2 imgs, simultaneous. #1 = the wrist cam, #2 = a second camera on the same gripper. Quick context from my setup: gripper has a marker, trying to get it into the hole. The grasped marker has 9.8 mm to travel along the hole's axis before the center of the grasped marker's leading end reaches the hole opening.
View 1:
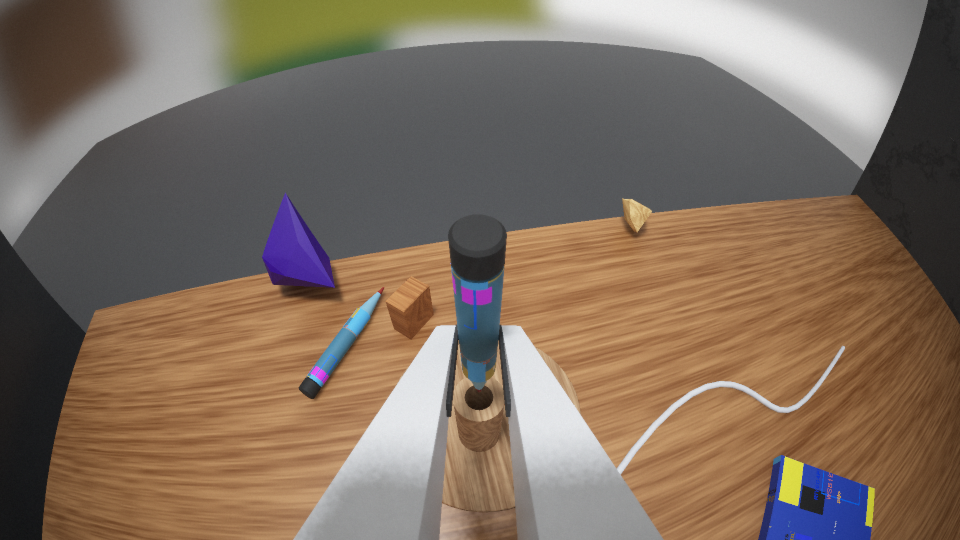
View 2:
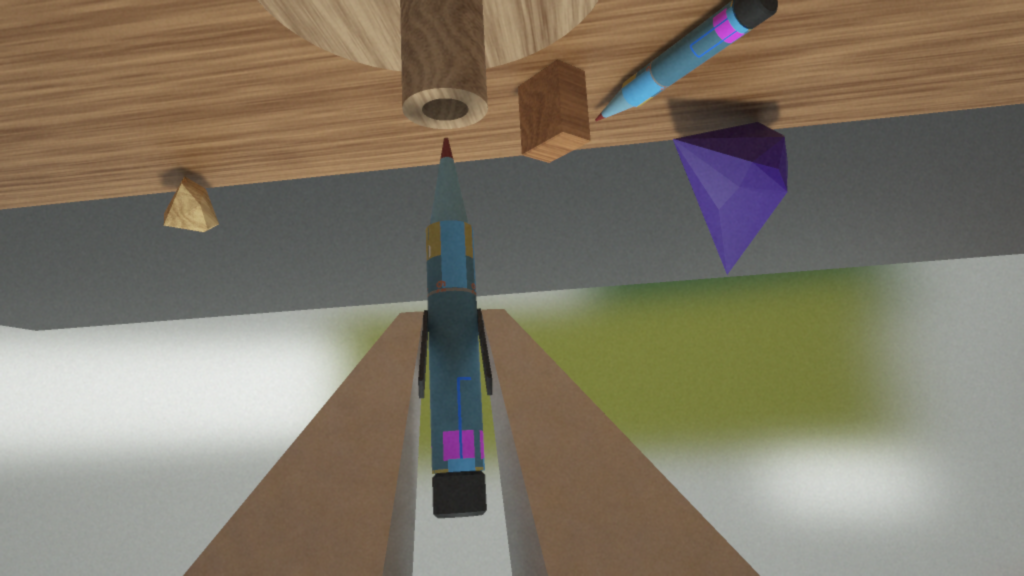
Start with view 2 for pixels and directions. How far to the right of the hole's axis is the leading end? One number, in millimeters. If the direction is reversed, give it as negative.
0

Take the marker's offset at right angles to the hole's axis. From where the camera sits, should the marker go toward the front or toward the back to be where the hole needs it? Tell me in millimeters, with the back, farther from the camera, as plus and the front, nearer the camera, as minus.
+1 mm

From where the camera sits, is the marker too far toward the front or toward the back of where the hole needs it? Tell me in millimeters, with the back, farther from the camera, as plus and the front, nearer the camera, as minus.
-1 mm

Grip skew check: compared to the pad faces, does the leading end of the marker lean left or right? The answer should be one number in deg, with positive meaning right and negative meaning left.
0

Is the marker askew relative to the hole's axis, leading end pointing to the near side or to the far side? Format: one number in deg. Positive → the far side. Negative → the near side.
+5

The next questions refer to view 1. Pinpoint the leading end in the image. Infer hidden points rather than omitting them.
[479, 390]

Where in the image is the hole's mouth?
[478, 397]

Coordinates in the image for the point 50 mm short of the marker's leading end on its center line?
[478, 343]

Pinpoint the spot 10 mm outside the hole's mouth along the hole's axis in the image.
[478, 388]

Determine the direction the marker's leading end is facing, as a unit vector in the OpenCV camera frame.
[0.00, 0.59, 0.81]

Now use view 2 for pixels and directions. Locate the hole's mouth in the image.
[445, 109]

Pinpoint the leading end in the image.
[446, 138]

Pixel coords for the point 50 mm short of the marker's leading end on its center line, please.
[452, 300]

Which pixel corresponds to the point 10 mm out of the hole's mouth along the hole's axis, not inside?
[446, 140]

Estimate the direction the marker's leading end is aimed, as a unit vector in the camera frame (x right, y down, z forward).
[-0.06, -0.95, 0.29]

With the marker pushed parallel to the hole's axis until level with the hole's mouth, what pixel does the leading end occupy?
[445, 108]

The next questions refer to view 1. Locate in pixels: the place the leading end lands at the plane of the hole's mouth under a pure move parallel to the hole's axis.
[479, 399]
